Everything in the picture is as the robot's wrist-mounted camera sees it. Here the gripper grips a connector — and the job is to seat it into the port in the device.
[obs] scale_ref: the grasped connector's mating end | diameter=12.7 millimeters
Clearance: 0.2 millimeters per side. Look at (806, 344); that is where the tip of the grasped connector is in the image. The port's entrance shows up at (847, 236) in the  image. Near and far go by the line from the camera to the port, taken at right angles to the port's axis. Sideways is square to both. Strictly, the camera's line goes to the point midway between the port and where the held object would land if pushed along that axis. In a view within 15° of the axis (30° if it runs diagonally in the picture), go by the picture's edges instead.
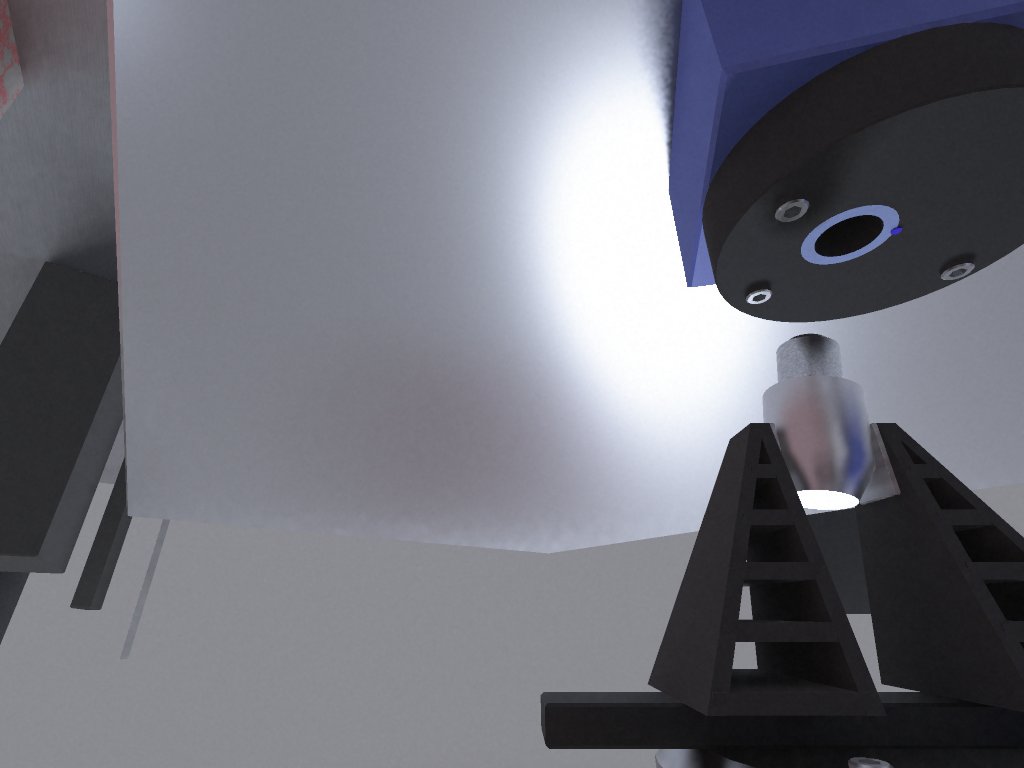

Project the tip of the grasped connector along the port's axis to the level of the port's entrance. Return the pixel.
(787, 282)
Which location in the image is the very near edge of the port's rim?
(843, 219)
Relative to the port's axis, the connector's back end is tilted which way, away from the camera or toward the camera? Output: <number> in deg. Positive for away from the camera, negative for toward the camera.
-8
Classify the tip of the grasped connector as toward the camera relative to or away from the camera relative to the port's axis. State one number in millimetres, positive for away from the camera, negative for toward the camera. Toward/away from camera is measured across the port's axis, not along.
9.2
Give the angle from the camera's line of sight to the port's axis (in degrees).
56 deg
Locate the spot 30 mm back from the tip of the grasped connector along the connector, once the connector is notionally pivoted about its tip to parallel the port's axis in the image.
(845, 469)
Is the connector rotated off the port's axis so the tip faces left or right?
Right
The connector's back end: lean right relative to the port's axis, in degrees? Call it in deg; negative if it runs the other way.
-8
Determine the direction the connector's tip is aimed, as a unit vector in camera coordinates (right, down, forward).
[0.20, -0.87, 0.45]
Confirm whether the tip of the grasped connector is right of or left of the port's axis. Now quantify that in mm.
Left, 14.0 mm
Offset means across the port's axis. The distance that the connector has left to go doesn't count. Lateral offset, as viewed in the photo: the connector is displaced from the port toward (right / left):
Left
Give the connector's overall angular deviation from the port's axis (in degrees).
12 deg
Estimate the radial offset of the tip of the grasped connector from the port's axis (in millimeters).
16.7 mm
